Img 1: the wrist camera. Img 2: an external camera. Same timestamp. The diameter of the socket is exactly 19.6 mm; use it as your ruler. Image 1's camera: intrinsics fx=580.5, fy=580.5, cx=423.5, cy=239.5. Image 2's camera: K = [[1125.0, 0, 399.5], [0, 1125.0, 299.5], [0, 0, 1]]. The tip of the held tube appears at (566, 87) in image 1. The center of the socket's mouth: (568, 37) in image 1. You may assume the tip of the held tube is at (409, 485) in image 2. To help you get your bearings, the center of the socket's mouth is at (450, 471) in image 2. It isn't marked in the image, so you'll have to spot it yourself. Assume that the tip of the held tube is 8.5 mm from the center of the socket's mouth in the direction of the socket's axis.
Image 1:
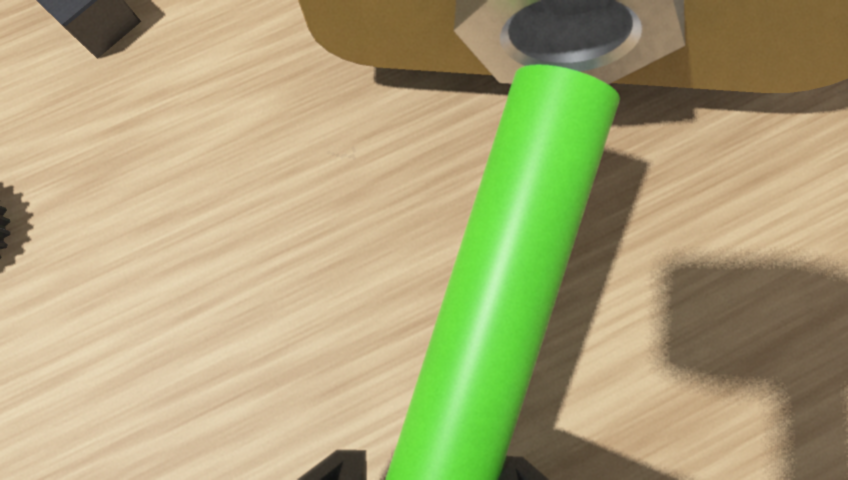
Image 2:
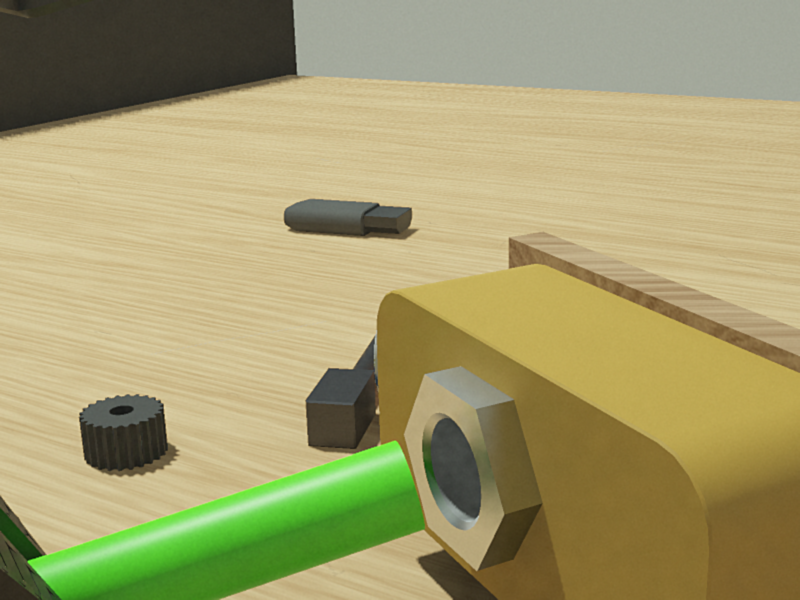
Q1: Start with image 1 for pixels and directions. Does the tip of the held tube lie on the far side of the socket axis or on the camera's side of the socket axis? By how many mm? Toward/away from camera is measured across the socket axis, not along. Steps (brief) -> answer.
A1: Image 1: tip at (566, 87), socket at (568, 37)
Image 2: tip at (409, 485), socket at (450, 471)
Let g be the gap along the axis, d the offset away from image 1's camera, and s the offset to the right in image 1
s ≈ -0.2 mm
In image 1 it looks 7.5 mm out along the axis: 0.85 g + 0.53 d = 7.5
In image 2 it looks 0.5 mm across the axis (down is positive): 0.95 d + 0.31 s = 0.5
Solving: g = 8.5 mm, d = 0.6 mm
=> far side, 0.6 mm

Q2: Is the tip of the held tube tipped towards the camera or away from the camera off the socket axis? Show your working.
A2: If it were straight, the held tube would be seen about 62° from end-on
It's seen about 72° from end-on
Its tail end leans 72 - 62 = 10° away from the camera, so its tip points towards the camera
=> towards

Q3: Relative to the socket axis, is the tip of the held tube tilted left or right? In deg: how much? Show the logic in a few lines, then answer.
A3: Tip at (566, 87)
50 mm back along its center line: (470, 386)
If it were straight, that would be at (557, 413)
The difference has a component of 91.5 px left
At about 6.75 px/mm, that's 91.5 / 6.75 = 13.6 mm
Its tail end leans asin(13.6 / 50) = 16° that way, so its tip points right
=> right, 16°
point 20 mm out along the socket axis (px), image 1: (565, 154)
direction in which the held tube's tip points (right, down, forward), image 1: [0.30, -0.95, 0.00]
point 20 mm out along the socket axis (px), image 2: (352, 497)
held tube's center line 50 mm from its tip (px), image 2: (140, 575)
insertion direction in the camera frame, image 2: [0.89, -0.17, 0.43]
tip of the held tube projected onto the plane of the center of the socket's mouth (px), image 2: (450, 474)
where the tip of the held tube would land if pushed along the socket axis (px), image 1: (567, 39)

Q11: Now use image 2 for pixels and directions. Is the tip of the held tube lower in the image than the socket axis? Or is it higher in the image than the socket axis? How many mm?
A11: lower, 0.5 mm
